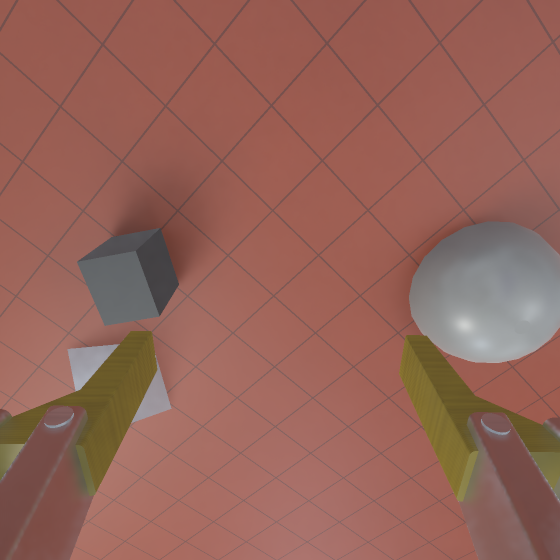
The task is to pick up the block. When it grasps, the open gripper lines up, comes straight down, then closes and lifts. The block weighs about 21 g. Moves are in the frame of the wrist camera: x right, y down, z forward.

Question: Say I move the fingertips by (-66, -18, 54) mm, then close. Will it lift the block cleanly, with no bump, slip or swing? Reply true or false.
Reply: true

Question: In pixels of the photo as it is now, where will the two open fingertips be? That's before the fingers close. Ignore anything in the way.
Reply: (38, 282) and (199, 285)

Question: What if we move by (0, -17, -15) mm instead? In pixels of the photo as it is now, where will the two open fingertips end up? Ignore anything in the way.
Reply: (132, 289) and (424, 294)

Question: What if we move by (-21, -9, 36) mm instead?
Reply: (130, 307) and (313, 310)

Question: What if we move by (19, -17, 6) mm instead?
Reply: (230, 285) and (462, 289)

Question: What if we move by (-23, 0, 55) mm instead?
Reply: (144, 326) and (303, 328)
